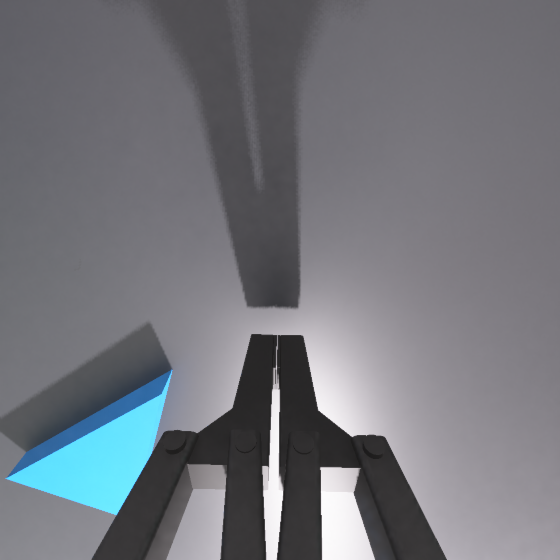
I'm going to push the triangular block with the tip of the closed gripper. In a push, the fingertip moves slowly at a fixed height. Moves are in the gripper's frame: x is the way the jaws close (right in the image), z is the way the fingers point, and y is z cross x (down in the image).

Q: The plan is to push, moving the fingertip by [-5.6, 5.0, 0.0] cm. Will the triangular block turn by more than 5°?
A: Yes

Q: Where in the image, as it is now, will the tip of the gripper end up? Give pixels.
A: [141, 432]
